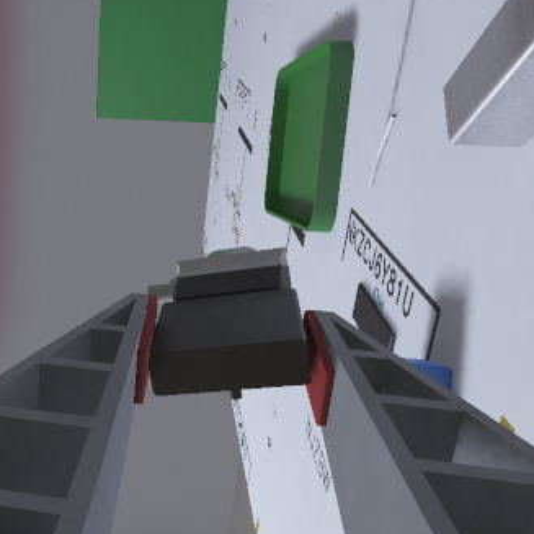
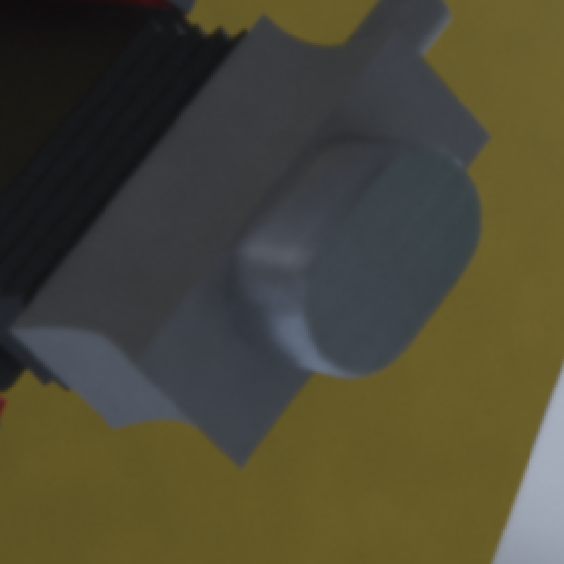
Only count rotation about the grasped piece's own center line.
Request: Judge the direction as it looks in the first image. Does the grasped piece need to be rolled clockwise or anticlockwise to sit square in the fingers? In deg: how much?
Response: 14° clockwise
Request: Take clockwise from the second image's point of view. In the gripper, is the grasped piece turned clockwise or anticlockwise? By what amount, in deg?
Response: 14° clockwise
